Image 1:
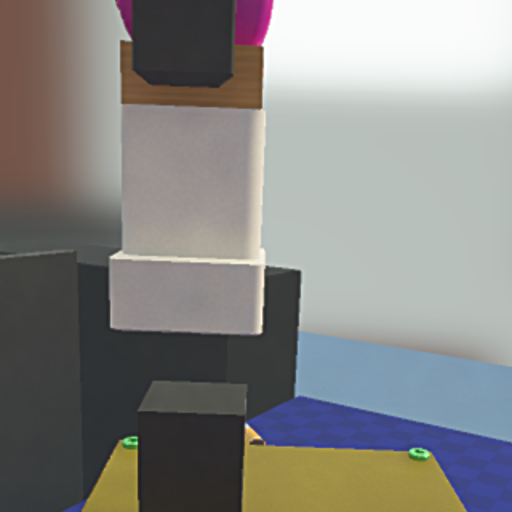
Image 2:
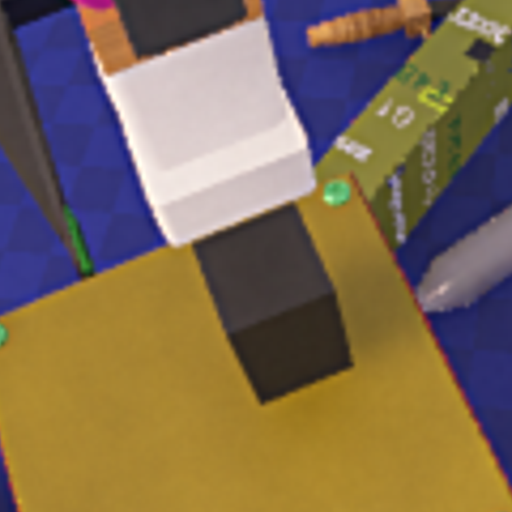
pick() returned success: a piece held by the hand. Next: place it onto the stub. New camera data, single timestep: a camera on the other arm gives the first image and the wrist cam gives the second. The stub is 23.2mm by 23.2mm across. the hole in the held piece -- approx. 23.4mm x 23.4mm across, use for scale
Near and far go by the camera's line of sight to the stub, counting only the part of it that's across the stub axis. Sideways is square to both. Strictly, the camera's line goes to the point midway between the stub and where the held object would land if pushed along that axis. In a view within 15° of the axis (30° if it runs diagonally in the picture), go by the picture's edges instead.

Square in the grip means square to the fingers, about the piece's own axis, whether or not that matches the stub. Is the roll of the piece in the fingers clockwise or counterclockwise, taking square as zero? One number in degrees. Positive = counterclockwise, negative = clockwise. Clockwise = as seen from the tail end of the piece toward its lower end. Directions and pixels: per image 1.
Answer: 0
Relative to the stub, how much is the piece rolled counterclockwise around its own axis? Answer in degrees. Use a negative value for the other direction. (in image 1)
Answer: 0
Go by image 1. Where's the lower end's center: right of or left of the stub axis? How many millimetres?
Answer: 1.1 mm left
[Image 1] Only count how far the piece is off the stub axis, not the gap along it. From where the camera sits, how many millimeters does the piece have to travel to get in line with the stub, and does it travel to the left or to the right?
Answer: 1.1 mm, to the right
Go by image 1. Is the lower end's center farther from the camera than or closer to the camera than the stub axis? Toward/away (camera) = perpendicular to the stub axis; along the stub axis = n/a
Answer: Closer
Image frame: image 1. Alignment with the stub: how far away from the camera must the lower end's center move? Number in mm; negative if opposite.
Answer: +11.9
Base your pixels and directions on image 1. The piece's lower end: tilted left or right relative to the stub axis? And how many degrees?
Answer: 0 degrees
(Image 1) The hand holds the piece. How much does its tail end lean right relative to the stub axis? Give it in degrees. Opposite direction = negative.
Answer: 0
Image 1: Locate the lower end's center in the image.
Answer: [192, 317]
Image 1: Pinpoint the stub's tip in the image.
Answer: [196, 396]
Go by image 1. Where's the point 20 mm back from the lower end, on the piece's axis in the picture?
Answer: [193, 219]
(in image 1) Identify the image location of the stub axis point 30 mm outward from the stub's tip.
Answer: [198, 266]
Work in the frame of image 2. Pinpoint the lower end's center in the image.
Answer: [221, 160]
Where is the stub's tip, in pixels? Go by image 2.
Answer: [261, 265]
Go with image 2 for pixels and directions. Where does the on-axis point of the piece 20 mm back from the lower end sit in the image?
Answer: [198, 94]
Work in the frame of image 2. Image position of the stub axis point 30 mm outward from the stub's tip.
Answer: [231, 181]
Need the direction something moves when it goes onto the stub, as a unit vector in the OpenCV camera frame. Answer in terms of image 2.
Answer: [0.00, 0.44, 0.90]
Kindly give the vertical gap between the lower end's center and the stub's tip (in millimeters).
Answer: 21.0
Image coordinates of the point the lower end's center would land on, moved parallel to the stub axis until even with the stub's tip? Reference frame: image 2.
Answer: [242, 219]
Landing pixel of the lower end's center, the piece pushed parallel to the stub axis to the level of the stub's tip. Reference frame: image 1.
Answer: [190, 413]
